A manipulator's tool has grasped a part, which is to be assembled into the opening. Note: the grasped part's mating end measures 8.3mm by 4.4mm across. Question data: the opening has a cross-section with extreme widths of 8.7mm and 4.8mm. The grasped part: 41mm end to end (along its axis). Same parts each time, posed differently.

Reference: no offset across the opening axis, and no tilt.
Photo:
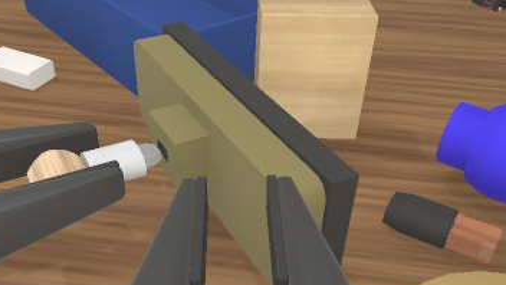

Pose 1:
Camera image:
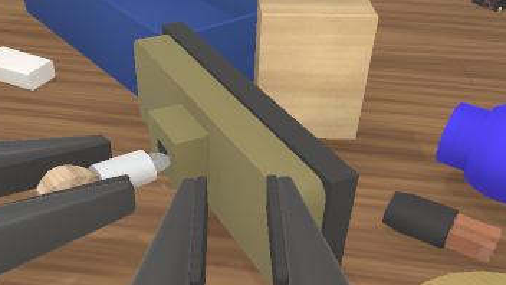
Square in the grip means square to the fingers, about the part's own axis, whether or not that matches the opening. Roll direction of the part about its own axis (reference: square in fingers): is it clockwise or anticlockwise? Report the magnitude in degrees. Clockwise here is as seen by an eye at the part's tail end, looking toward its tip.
17.4° anticlockwise
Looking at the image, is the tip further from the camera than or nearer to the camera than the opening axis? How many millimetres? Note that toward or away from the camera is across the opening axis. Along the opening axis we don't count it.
2.5 mm nearer
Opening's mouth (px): (162, 150)
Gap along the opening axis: 0.4 mm

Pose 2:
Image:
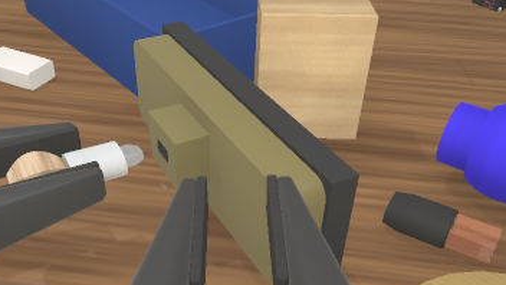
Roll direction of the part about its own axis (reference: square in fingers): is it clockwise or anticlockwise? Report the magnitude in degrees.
7.6° anticlockwise
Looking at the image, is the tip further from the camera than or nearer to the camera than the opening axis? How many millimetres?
0.9 mm further
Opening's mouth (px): (162, 150)
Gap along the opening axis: 7.1 mm

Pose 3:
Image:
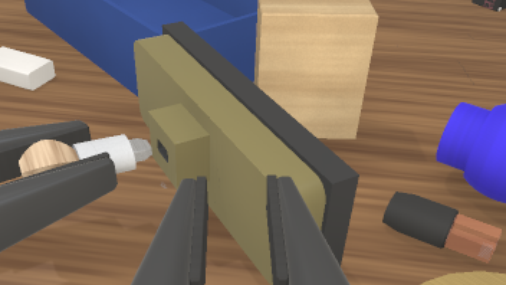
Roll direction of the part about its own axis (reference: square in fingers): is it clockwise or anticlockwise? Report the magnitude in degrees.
0.1° clockwise
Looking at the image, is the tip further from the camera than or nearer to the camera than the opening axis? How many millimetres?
4.7 mm further
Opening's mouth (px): (162, 150)
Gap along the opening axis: 2.7 mm
